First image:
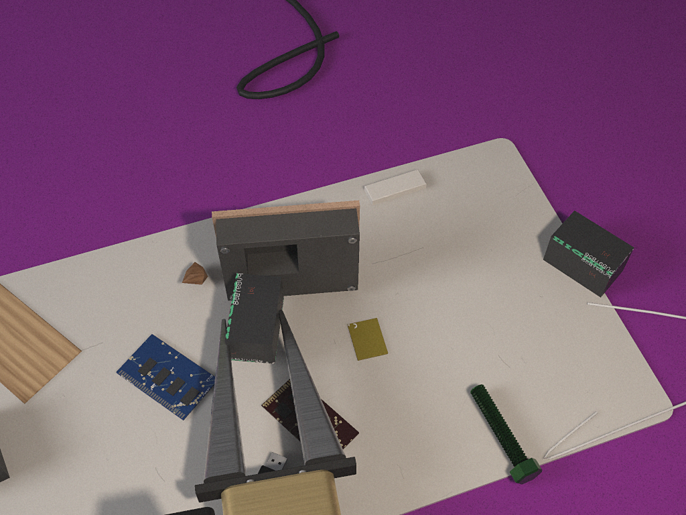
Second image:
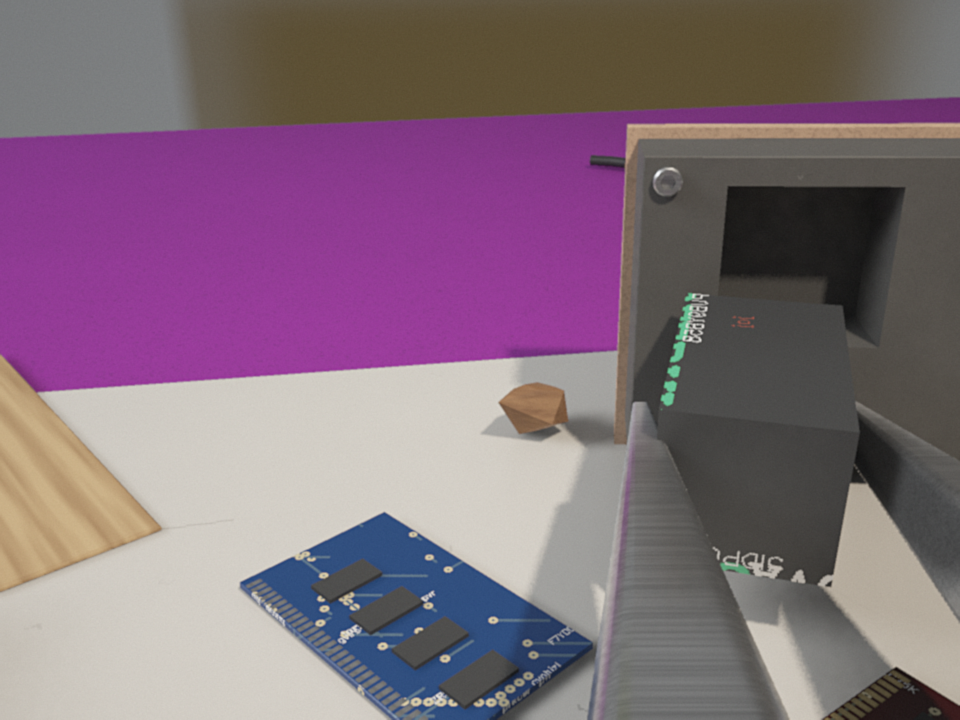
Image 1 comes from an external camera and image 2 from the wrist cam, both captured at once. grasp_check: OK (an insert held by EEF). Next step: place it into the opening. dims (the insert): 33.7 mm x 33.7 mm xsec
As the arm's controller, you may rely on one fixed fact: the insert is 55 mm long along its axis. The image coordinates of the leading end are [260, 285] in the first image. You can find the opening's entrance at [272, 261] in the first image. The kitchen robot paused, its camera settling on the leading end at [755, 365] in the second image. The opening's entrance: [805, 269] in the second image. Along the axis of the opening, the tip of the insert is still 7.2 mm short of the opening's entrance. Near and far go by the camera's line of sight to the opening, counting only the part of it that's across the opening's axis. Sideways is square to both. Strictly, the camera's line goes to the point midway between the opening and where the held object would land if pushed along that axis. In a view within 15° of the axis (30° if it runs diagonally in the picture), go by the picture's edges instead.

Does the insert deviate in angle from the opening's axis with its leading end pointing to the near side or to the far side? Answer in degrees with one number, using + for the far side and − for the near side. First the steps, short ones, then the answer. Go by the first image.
Leading end at [260, 285]
50 mm back along its center line: [251, 346]
If it were straight, that would be at [263, 344]
The difference has a component of 2.4 px to the far side
At about 0.66 px/mm, that's 2.4 / 0.66 = 3.6 mm
Its back end leans asin(3.6 / 50) = 4° that way, so its leading end points to the near side
Answer: -4
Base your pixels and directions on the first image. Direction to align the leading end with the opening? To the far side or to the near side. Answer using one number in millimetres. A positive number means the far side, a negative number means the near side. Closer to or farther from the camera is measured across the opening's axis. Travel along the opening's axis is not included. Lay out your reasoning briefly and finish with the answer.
The first image: leading end at [260, 285], opening at [272, 261]
The second image: leading end at [755, 365], opening at [805, 269]
Let g be the gap along the axis, d the offset away from the first image's camera, and s the offset to the right in the first image
s ≈ -9.6 mm
In the first image it looks 18.1 mm out along the axis: 0.83 g + 0.56 d = 18.1
In the second image it looks -21.6 mm across the axis (right is positive): -0.65 d + 0.76 s = -21.6
Solving: g = 7.0 mm, d = 22.0 mm
Answer: -22.0
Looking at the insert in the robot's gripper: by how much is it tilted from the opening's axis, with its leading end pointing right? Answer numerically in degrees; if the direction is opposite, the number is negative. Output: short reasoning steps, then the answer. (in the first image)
Leading end at [260, 285]
50 mm back along its center line: [251, 346]
If it were straight, that would be at [263, 344]
The difference has a component of 12.5 px left
At about 1.39 px/mm, that's 12.5 / 1.39 = 9.0 mm
Its back end leans asin(9.0 / 50) = 10° that way, so its leading end points right
Answer: 10
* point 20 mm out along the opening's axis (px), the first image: [273, 283]
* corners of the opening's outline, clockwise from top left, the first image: [243, 248], [297, 244], [299, 273], [248, 277]
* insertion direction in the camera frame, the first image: [-0.09, -0.82, 0.56]
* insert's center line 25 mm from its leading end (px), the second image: [751, 418]
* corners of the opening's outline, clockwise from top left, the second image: [727, 185], [905, 186], [879, 347], [713, 344]
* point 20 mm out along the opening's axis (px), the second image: [826, 297]
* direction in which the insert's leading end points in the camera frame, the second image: [0.28, -0.44, 0.85]
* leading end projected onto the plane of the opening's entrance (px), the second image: [749, 353]
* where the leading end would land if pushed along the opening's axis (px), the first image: [260, 277]
